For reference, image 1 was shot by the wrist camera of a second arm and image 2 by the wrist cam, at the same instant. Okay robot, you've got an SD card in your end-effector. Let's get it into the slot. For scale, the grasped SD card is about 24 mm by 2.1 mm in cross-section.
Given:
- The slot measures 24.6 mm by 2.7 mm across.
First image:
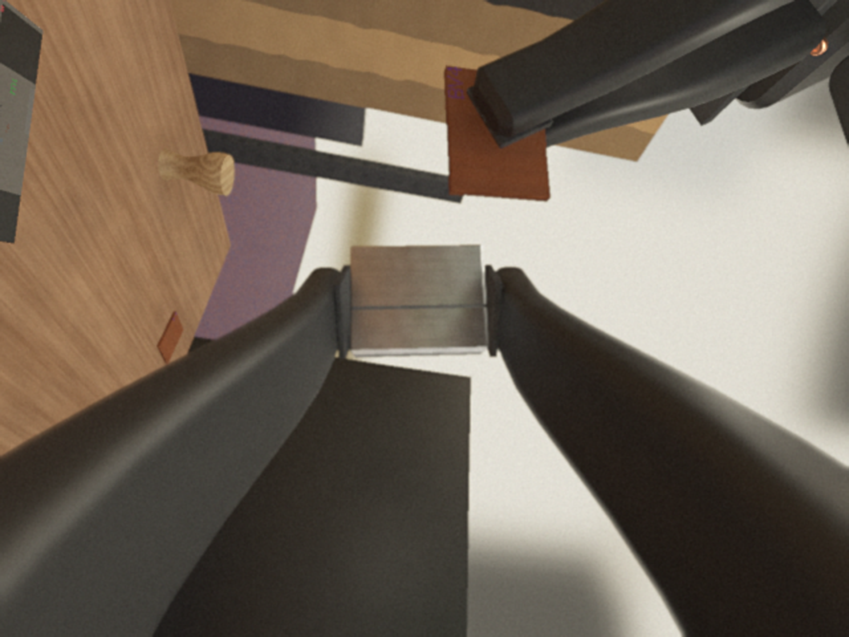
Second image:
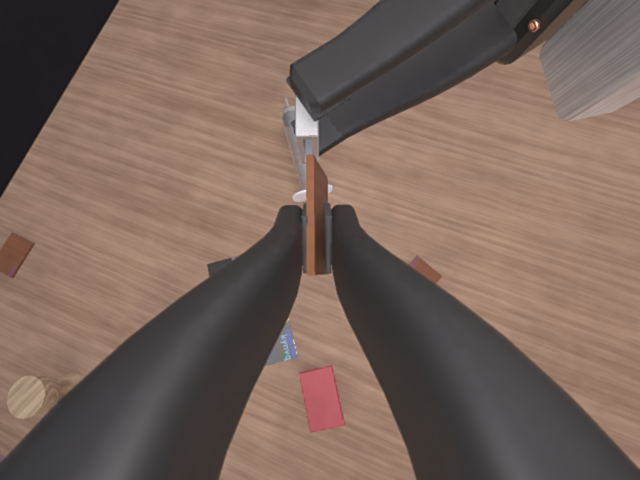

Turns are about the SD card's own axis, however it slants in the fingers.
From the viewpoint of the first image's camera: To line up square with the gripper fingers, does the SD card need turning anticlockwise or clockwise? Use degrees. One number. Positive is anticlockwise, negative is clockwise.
10.3

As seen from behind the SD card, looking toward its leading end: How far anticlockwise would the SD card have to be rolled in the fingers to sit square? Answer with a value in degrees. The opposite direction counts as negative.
-10.3

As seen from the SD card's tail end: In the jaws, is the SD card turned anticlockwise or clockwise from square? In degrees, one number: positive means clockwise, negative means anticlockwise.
-10.3

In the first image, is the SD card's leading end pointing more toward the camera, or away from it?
Toward

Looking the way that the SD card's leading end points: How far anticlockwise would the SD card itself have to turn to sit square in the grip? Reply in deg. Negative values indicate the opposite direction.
-10.3
